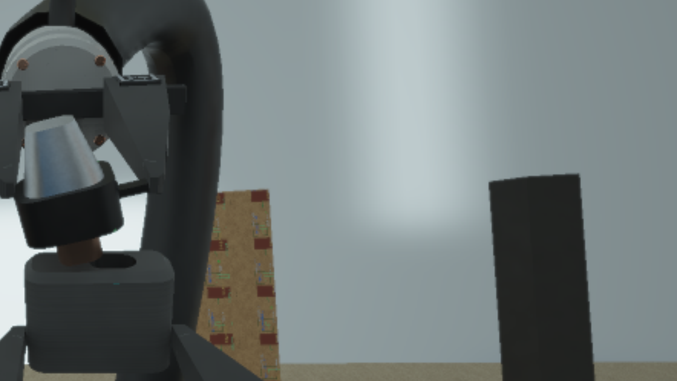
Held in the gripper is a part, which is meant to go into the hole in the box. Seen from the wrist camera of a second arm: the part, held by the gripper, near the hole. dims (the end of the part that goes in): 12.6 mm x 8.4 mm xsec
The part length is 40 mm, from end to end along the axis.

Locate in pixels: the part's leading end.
(81,257)

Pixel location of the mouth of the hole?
(112,261)

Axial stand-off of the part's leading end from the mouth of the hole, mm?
1.4 mm

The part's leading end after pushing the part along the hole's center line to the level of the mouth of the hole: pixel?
(81,262)

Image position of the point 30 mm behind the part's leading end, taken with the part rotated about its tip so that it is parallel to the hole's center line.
(80,155)

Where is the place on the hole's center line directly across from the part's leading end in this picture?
(112,256)

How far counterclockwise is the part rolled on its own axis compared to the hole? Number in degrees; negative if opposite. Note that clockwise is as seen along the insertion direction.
+2

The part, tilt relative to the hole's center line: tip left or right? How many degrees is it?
Right, 12 deg

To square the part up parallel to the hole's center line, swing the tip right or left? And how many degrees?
Left, 12 deg

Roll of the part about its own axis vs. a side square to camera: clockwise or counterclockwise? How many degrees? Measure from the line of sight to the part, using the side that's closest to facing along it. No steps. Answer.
Clockwise, 2 deg

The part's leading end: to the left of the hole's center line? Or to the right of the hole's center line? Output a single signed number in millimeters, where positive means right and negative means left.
-8.7

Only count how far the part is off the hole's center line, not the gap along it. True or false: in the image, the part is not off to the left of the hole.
False
